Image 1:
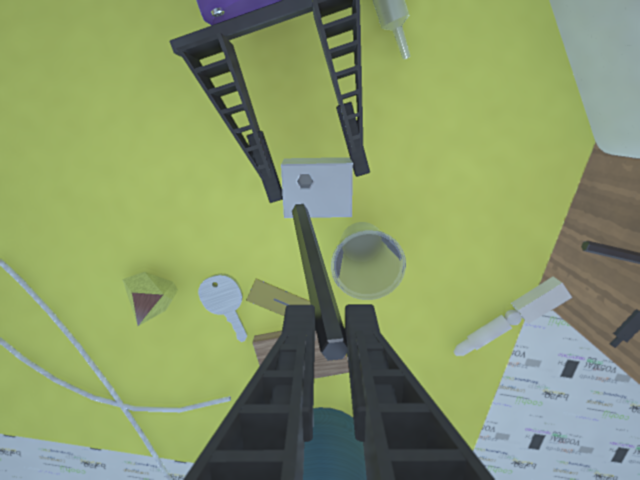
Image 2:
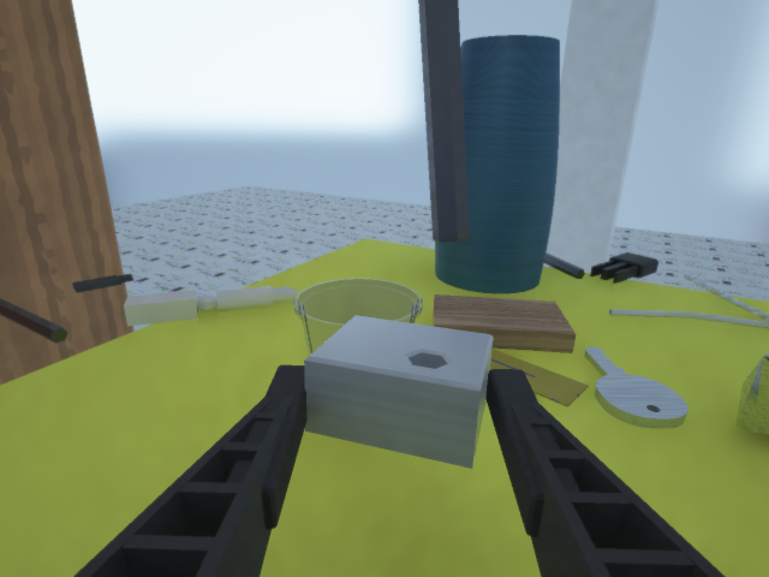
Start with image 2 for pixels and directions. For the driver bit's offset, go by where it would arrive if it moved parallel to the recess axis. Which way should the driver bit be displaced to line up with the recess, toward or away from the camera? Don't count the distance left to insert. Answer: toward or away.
toward

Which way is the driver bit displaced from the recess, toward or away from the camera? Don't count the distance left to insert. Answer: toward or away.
away

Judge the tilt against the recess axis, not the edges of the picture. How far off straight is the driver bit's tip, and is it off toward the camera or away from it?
6°, toward the camera

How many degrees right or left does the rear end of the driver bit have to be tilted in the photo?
7° right.

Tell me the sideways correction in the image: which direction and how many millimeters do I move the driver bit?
Left, 2.8 mm
